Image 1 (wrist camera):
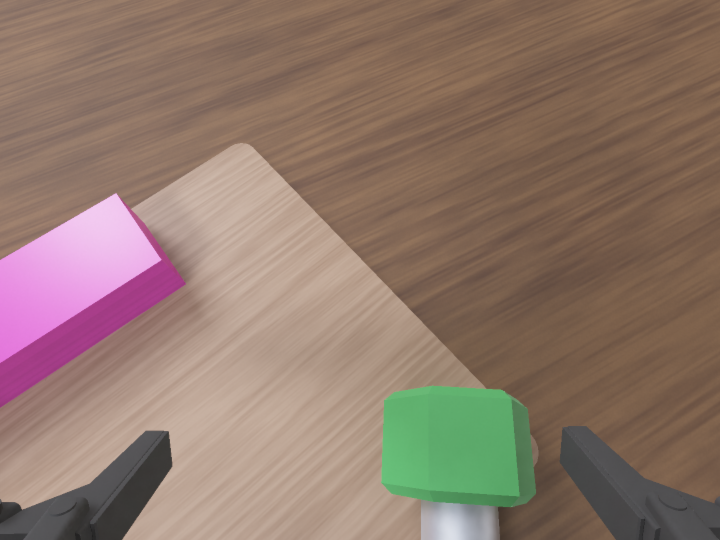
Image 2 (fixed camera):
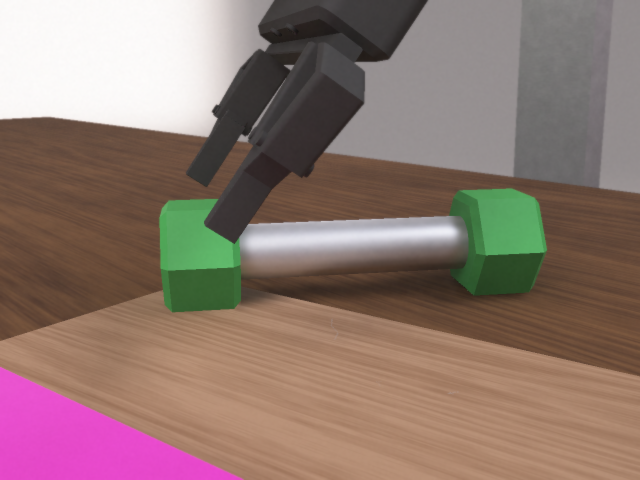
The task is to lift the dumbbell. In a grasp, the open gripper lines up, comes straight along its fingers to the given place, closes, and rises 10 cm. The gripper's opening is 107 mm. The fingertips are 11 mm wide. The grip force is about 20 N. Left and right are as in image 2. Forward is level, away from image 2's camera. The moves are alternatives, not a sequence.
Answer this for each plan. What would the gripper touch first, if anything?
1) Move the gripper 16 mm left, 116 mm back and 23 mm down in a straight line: The dumbbell
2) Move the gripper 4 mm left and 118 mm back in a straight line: Nothing
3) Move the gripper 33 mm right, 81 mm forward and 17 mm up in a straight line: Nothing
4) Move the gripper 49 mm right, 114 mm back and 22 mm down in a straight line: The dumbbell
